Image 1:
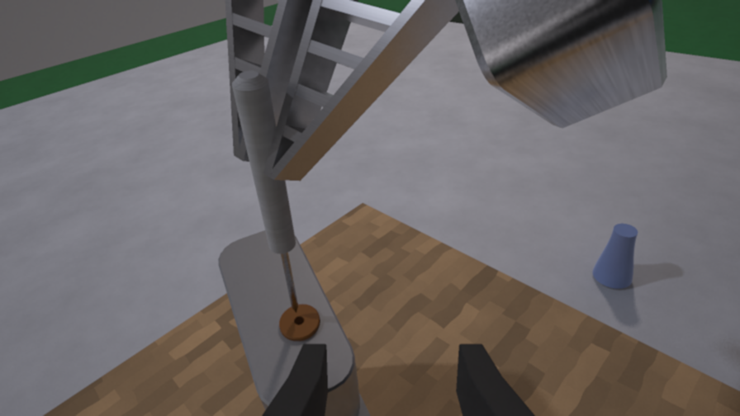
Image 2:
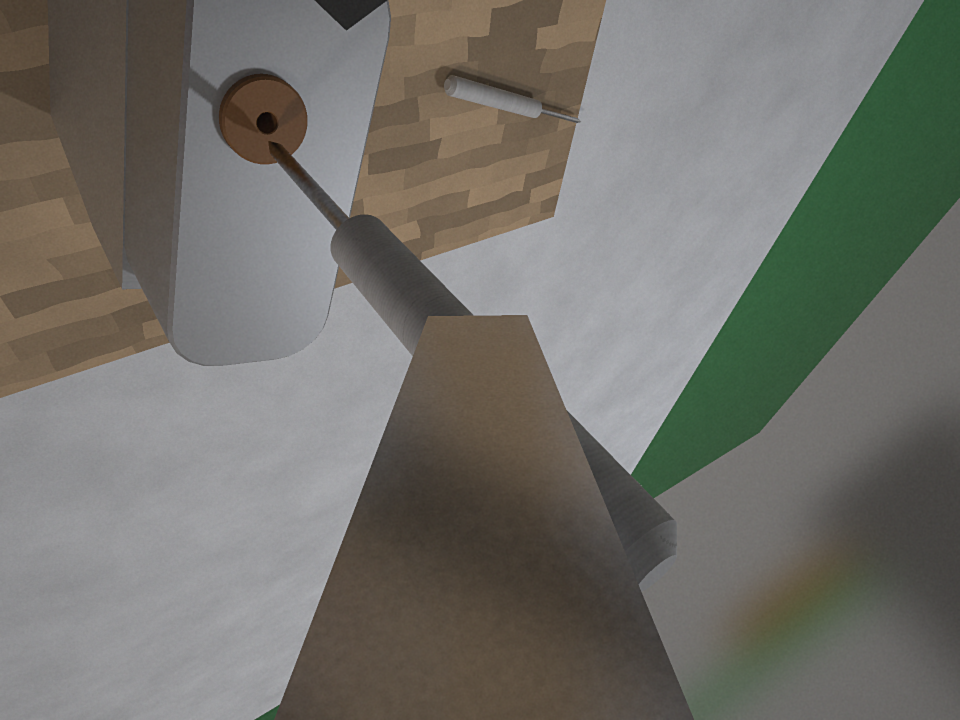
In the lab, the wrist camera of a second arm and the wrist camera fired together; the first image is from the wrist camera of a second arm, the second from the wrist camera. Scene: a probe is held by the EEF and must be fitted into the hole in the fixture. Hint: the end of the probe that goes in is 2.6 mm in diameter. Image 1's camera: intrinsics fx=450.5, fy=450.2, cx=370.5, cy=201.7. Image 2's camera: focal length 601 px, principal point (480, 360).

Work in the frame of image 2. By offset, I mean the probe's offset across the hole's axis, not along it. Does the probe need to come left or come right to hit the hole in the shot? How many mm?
Right, 1.0 mm
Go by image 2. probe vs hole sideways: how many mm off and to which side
1.0 mm, left
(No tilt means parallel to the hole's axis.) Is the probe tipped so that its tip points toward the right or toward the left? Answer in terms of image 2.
Its tip points toward the right.
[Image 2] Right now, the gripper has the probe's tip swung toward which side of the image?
Right
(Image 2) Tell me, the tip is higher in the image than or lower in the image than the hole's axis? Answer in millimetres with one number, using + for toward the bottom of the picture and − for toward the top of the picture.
2.5
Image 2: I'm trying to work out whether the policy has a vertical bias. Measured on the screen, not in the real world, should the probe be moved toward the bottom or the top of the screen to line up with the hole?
Top
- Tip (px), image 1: (296, 312)
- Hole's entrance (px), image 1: (299, 320)
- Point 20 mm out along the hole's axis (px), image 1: (290, 287)
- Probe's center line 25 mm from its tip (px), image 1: (287, 268)
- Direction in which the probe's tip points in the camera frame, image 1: [0.01, 0.76, 0.65]
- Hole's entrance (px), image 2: (267, 123)
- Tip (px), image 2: (269, 141)
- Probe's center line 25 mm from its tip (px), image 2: (325, 205)
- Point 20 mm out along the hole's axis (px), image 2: (315, 168)
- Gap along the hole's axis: 1.7 mm
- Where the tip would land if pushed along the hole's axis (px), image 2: (265, 138)
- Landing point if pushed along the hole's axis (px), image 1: (296, 315)
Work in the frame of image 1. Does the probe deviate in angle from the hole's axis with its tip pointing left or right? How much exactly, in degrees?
2.0° left
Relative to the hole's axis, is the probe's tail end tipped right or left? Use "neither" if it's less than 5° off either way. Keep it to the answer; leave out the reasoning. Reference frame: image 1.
neither
